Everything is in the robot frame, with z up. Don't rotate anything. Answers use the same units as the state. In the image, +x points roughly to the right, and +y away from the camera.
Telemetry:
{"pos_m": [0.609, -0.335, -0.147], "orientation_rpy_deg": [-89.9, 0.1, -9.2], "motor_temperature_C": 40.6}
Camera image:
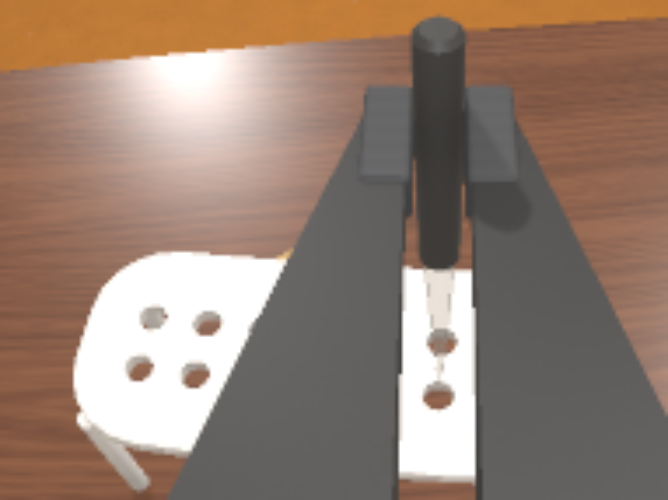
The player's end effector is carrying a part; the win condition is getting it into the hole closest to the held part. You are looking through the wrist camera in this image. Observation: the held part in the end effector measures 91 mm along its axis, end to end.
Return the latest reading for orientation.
[-89.9, 0.1, -9.2]
